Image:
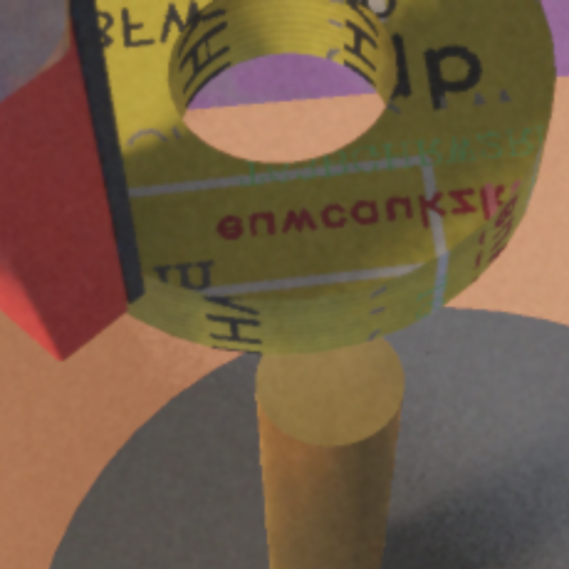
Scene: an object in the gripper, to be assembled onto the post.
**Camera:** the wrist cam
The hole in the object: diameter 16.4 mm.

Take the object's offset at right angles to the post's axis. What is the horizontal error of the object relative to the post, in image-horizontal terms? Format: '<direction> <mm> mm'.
left 4 mm

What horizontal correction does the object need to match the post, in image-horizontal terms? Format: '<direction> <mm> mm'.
right 4 mm

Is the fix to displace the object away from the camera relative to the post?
No

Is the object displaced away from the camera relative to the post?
Yes

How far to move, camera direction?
1 mm toward the camera.

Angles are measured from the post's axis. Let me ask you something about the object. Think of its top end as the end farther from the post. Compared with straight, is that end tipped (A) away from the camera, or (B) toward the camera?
B
